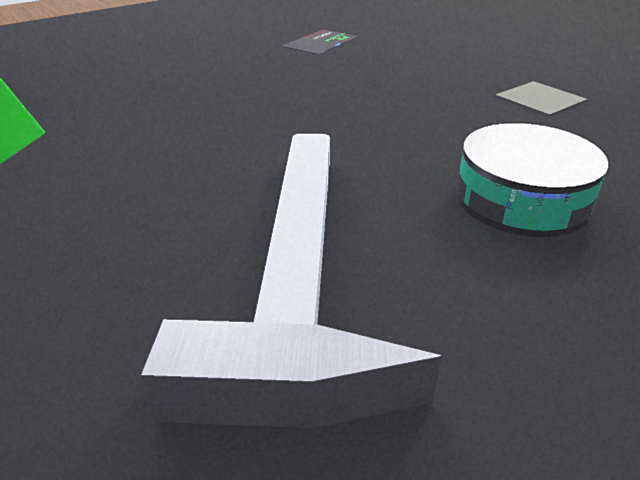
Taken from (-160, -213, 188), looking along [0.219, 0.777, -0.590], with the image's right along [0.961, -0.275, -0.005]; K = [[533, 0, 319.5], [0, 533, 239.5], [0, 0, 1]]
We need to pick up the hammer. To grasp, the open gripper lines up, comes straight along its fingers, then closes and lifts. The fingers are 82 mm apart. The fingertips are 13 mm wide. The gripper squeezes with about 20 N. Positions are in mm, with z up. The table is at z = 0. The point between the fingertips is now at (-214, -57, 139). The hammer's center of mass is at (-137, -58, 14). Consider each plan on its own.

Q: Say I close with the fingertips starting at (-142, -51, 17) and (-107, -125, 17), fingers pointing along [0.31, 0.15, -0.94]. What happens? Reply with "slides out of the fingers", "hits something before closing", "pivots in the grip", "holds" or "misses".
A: hits something before closing

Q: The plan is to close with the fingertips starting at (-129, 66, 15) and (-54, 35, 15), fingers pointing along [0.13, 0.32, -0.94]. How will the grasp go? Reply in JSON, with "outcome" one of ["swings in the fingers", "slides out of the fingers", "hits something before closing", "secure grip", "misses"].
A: {"outcome": "swings in the fingers"}
